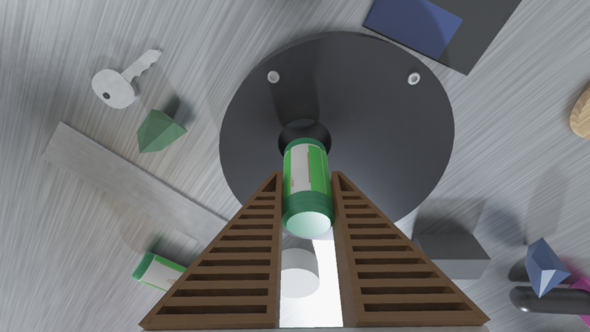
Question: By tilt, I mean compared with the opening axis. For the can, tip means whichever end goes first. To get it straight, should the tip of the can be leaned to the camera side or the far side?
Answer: Lean it 11° to the far side.
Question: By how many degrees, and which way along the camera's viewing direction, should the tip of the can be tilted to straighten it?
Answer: 11° away from the camera
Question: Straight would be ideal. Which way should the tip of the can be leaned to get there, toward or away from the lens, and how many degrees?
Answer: Away from the lens, 11°
